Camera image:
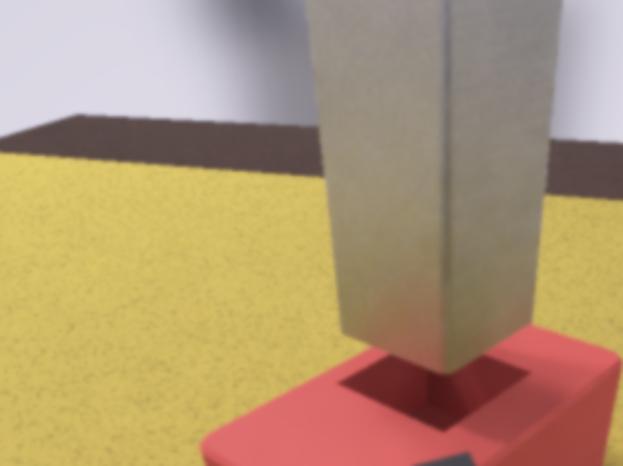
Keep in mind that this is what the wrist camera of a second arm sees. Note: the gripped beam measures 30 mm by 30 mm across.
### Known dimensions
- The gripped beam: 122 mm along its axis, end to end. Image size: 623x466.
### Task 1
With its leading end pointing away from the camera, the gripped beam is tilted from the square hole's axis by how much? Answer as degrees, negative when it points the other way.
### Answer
0

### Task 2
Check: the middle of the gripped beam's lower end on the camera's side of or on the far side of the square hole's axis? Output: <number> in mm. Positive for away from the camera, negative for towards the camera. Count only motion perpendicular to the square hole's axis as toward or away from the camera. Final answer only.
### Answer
0.9

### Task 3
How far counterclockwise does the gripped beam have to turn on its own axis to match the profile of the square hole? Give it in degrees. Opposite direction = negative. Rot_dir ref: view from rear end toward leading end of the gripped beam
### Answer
0

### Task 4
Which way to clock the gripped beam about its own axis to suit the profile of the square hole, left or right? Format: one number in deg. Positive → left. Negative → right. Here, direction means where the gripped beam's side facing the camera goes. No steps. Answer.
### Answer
0

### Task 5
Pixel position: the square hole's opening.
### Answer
(434, 377)

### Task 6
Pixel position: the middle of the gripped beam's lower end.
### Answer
(436, 326)

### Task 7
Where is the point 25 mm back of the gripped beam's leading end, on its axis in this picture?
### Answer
(436, 200)

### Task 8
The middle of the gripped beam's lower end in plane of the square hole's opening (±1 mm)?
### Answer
no

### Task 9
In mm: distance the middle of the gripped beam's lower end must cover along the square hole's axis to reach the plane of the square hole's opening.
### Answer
11.7 mm

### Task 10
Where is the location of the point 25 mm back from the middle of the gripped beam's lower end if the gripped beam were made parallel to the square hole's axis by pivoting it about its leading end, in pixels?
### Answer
(436, 200)

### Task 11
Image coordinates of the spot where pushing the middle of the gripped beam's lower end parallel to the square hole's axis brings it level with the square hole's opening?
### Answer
(436, 375)
